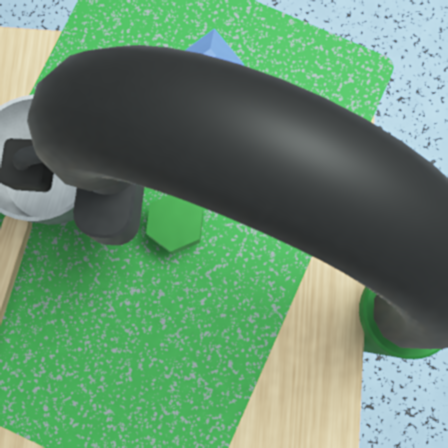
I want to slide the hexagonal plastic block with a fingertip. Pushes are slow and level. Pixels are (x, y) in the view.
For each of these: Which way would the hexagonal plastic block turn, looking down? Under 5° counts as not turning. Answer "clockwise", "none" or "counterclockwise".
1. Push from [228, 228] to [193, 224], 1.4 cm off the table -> none
